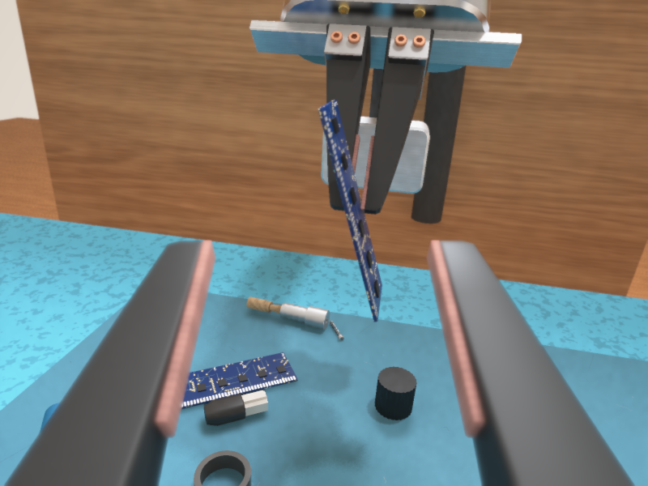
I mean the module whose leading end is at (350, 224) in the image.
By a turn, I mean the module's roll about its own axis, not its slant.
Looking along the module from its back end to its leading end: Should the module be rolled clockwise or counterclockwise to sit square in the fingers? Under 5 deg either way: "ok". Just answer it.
Counterclockwise

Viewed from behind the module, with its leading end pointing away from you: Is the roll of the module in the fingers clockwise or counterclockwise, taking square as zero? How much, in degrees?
19 deg clockwise

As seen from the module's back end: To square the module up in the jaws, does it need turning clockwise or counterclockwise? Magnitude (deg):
19 deg counterclockwise
